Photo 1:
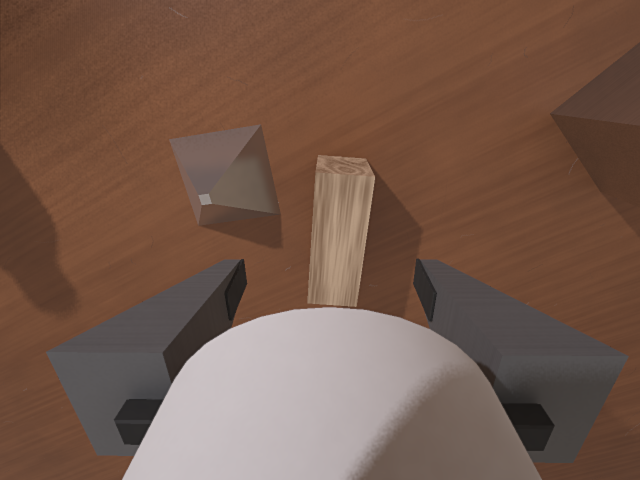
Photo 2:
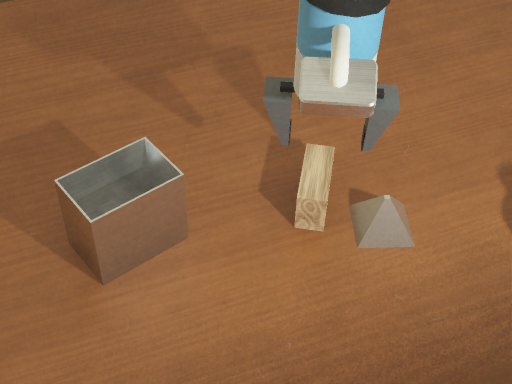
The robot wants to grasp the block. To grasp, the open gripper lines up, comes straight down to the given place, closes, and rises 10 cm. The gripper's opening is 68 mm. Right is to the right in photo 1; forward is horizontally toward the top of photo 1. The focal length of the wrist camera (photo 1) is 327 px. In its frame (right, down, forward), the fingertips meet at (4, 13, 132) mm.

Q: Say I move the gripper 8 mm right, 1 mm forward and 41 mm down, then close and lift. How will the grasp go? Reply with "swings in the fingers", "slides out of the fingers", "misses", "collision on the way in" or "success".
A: misses
